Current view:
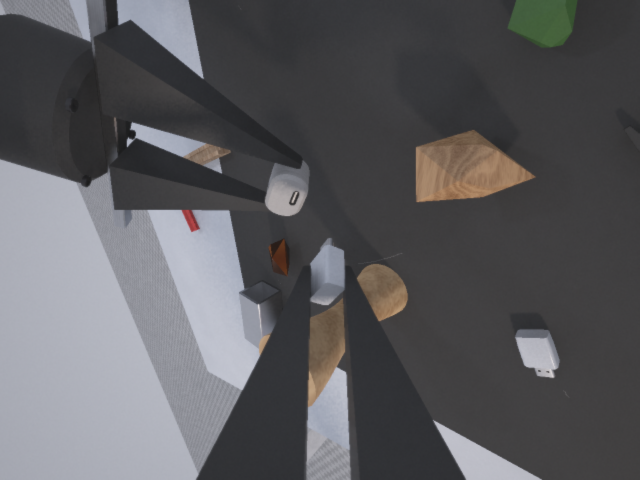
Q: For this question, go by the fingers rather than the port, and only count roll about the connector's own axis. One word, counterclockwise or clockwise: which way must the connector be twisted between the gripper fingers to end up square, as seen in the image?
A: counterclockwise

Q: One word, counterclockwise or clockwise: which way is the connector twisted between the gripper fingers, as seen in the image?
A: clockwise

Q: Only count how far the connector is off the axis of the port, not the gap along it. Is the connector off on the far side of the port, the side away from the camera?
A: Yes

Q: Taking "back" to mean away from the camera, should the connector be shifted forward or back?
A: forward

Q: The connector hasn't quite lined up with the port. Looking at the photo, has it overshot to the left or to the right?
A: It has overshot to the right.

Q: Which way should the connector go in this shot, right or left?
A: It should go left.

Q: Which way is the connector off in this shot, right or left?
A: It's off to the right.
